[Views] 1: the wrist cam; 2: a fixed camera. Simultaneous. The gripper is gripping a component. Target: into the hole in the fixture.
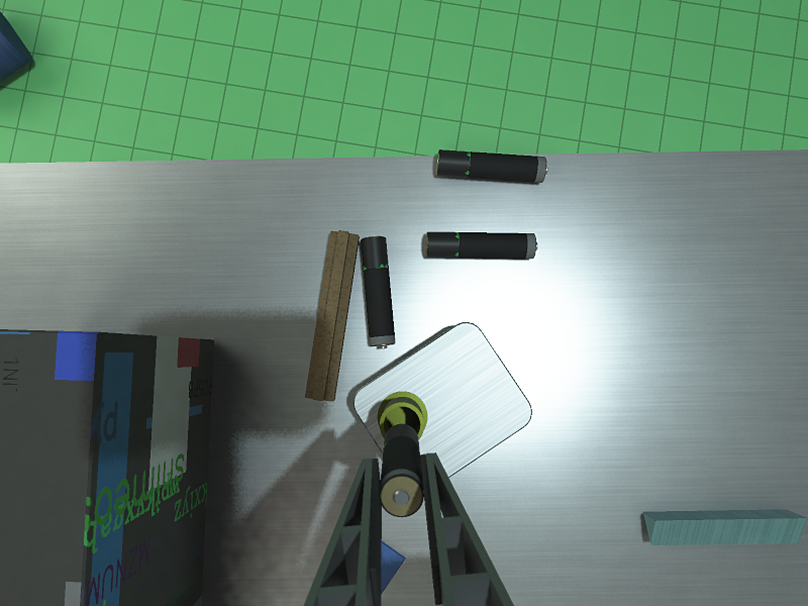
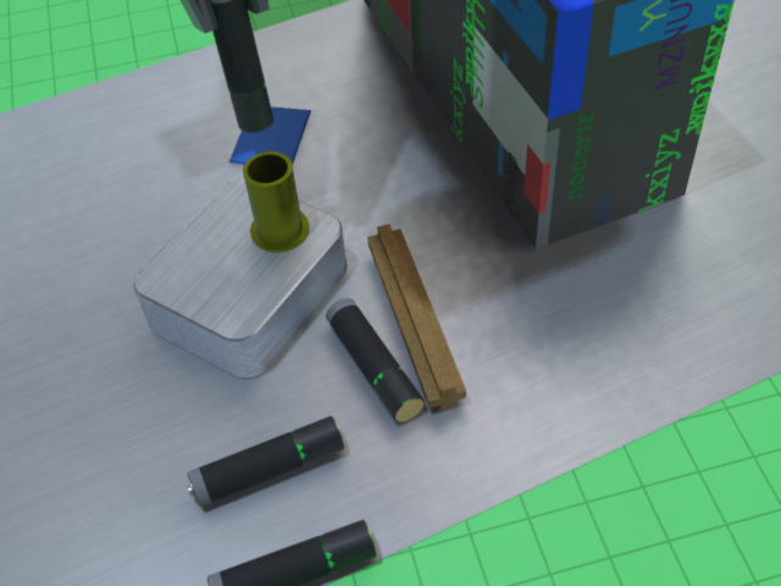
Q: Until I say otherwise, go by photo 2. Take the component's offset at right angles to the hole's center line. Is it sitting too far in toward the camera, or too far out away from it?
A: Too far out away from it
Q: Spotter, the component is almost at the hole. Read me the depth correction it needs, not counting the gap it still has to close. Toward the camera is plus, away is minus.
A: +2.7 mm
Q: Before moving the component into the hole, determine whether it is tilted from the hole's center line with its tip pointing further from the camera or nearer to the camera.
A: Nearer
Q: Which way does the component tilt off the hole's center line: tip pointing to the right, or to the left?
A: Right
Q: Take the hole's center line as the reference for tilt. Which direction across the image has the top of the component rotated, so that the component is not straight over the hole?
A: Left
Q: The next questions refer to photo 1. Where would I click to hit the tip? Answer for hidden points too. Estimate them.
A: (401, 440)
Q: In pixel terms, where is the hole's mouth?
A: (402, 425)
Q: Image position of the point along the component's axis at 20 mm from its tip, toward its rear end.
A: (401, 462)
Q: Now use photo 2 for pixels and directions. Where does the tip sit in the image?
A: (256, 122)
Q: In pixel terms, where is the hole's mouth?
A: (267, 168)
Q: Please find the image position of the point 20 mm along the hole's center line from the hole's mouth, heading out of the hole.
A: (257, 117)
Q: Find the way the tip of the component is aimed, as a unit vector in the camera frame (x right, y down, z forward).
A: [0.12, 0.72, 0.69]
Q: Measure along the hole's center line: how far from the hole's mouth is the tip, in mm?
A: 15.9 mm
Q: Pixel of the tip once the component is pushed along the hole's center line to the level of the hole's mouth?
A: (264, 162)
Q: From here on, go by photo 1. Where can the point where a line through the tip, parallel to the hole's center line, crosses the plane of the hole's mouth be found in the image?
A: (401, 433)
